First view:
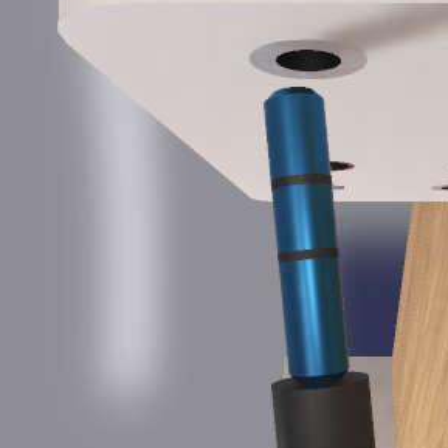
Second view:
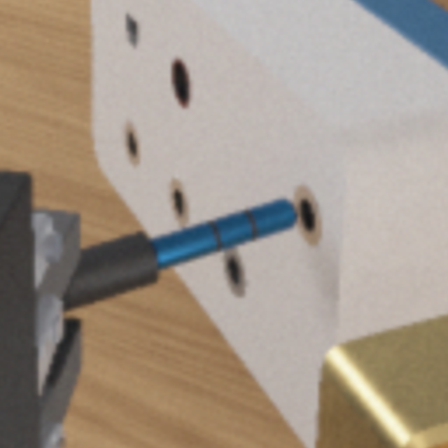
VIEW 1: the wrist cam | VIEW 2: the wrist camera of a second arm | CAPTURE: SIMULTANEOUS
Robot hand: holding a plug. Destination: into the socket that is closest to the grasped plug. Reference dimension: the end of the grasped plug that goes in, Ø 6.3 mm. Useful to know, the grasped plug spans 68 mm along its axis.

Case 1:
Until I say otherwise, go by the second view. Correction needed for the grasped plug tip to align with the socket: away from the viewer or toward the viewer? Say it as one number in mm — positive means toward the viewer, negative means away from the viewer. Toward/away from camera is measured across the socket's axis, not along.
-0.9
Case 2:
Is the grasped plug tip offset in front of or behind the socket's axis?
in front
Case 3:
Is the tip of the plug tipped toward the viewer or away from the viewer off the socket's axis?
toward
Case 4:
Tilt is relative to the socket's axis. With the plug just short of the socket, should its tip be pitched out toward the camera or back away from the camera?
Back away from the camera
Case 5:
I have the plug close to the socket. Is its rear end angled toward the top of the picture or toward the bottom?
Bottom
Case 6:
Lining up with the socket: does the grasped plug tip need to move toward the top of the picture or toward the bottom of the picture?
down
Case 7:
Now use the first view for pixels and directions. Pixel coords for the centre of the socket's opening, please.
[308, 60]
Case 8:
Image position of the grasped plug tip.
[292, 93]
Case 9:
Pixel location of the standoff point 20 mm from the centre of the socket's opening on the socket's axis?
[308, 252]
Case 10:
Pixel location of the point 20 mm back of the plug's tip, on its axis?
[311, 284]
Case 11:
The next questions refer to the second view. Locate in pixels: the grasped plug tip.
[292, 211]
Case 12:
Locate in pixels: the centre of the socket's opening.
[307, 215]
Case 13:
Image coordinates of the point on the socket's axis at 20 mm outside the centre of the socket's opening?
[213, 236]
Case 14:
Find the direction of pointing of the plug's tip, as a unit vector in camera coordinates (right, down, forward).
[0.90, -0.22, 0.38]
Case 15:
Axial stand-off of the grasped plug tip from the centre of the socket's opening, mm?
3.4 mm
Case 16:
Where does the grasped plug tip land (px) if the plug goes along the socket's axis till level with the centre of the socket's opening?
[307, 208]
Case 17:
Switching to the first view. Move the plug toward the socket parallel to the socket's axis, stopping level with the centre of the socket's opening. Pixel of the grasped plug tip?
[292, 60]
